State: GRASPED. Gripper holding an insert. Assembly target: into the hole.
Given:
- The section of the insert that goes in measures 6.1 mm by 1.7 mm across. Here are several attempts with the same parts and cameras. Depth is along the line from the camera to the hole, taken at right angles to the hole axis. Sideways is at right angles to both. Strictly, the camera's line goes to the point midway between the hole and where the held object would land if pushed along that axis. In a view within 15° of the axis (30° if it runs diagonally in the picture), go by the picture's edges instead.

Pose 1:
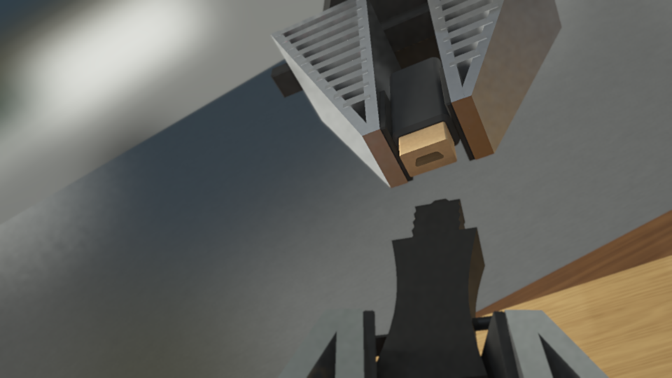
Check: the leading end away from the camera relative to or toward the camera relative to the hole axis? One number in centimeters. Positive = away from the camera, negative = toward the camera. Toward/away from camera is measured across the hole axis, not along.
-0.17
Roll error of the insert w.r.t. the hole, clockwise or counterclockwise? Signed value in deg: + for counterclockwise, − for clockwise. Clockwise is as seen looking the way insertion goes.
-8.5
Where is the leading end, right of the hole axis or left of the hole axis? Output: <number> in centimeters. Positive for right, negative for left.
+0.14
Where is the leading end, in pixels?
(440, 201)

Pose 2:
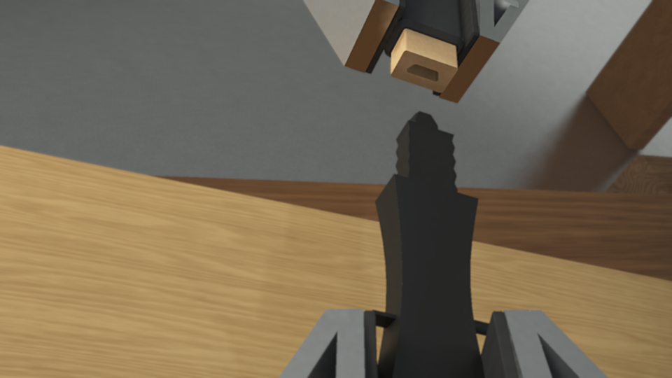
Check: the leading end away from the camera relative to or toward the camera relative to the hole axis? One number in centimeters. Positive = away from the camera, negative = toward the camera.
+0.03
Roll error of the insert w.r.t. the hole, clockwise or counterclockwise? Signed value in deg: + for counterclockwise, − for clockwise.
0.0
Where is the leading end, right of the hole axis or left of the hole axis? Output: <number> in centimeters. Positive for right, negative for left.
-0.01
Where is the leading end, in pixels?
(424, 114)

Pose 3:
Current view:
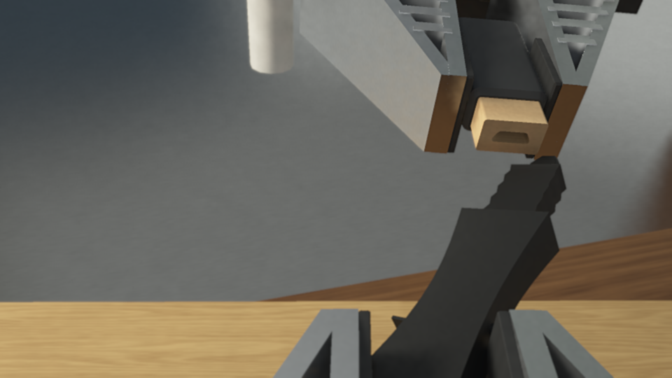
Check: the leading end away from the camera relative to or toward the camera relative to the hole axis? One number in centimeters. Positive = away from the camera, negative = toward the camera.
+0.67
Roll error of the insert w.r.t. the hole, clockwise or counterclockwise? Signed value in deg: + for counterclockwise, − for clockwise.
+30.2
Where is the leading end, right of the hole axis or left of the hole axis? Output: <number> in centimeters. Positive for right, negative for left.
+0.49
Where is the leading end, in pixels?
(548, 157)
